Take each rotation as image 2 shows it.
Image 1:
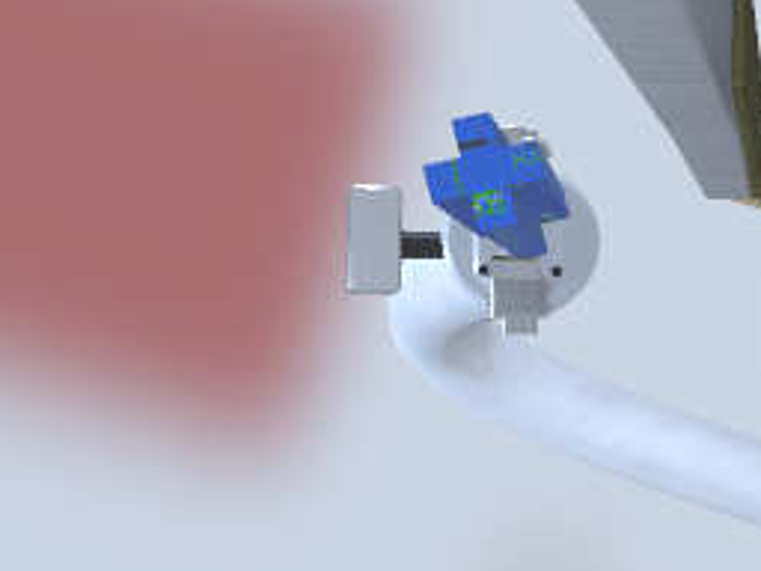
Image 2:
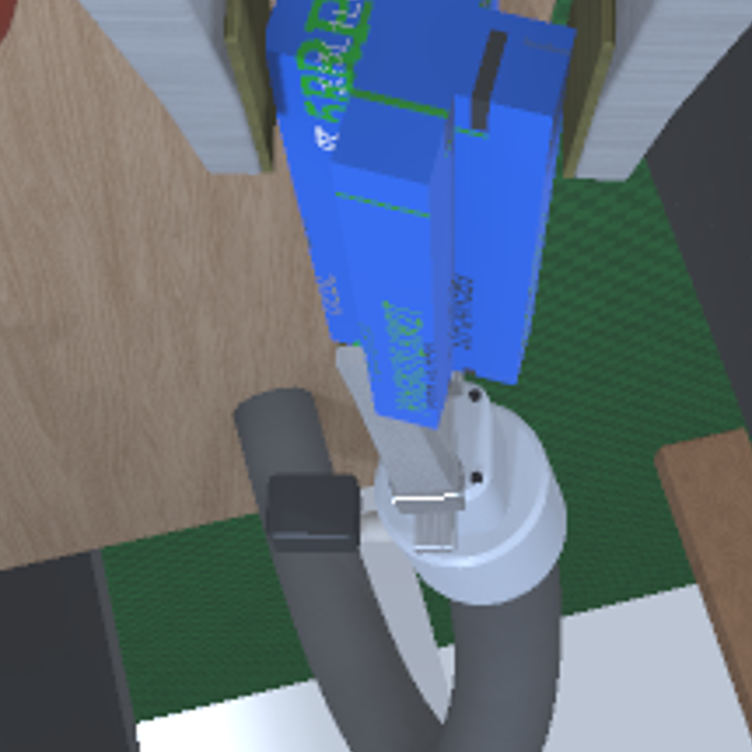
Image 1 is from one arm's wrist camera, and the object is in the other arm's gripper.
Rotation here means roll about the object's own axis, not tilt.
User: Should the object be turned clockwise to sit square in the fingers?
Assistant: no
